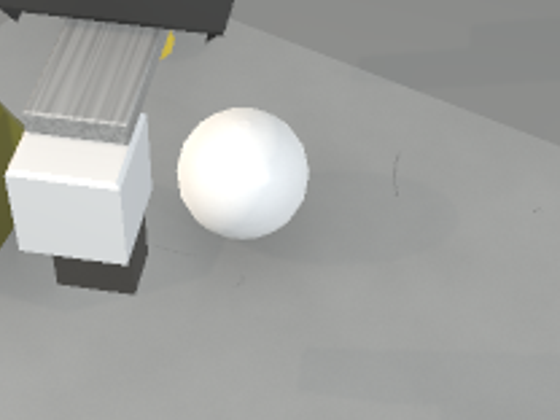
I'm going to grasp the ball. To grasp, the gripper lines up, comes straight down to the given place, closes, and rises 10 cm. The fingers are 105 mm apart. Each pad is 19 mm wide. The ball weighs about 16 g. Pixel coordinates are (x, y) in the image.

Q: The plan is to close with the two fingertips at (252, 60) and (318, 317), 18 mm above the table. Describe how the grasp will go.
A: It's held firmly, and lifts cleanly.
